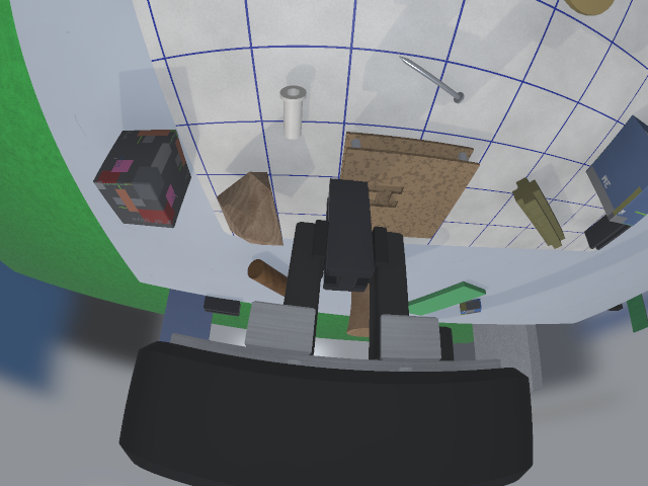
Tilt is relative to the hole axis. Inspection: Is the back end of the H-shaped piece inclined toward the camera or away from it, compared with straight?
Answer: The back end is inclined 6° toward the camera.

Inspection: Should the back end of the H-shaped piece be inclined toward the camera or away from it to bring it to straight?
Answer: The back end should be inclined 6° away from the camera.

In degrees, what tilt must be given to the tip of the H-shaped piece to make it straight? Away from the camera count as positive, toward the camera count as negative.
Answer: -6°

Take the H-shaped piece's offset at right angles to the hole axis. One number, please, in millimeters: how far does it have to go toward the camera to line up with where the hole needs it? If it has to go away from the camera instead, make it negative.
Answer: -17.0 mm

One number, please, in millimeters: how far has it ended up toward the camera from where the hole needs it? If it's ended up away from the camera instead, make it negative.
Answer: +17.0 mm

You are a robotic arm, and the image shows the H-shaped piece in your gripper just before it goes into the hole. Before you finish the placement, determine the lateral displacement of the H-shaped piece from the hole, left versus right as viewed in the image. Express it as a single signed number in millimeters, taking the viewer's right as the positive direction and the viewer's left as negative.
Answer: -20.3 mm

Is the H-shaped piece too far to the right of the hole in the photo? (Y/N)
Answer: N

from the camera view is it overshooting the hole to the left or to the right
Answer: to the left
